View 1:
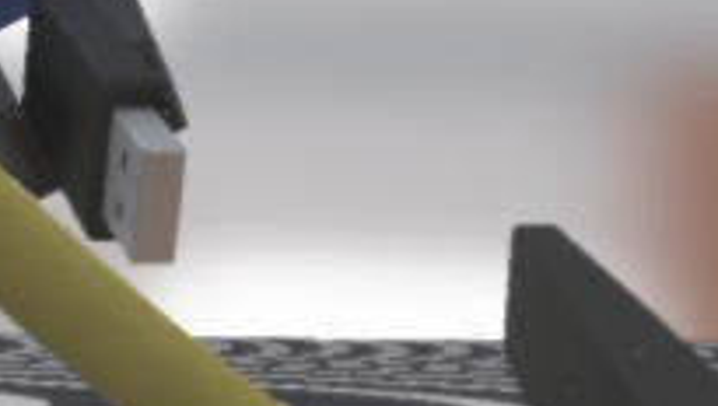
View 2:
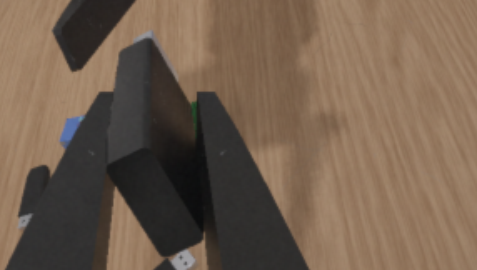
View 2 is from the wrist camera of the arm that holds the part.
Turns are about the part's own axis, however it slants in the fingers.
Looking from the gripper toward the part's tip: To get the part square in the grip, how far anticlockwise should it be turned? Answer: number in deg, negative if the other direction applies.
-28
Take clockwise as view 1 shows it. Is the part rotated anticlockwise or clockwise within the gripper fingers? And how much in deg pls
clockwise, 28°
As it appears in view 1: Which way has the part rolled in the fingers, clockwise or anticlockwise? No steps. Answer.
clockwise
